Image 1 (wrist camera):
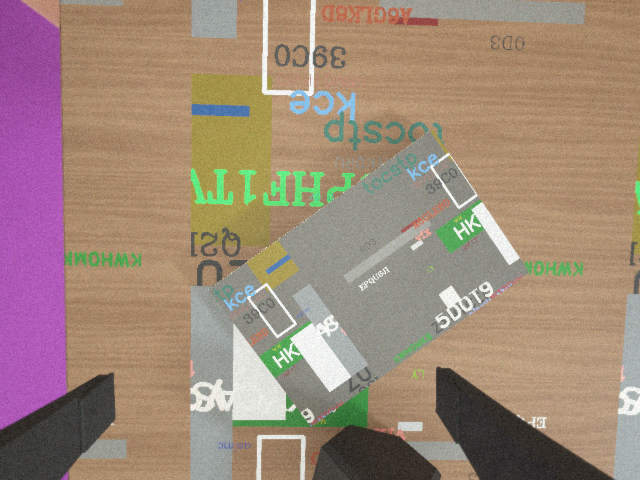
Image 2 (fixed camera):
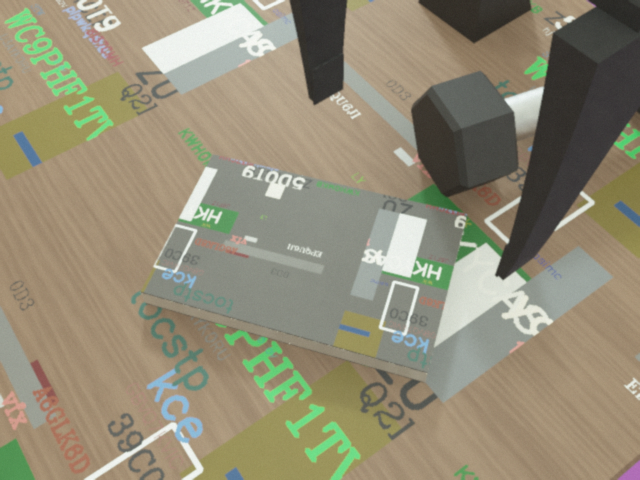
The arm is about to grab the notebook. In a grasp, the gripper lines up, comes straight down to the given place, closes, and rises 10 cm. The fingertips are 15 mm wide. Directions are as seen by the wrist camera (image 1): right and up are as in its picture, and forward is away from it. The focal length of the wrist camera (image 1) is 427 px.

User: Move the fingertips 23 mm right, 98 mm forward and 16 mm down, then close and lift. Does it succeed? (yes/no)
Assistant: no

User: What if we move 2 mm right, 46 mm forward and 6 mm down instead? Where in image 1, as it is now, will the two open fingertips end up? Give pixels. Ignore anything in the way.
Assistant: (172, 370) and (412, 366)

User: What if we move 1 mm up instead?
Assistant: (115, 392) and (435, 386)

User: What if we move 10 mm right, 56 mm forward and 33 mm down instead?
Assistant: (195, 424) and (423, 419)

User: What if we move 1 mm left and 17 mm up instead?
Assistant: (113, 342) and (434, 337)
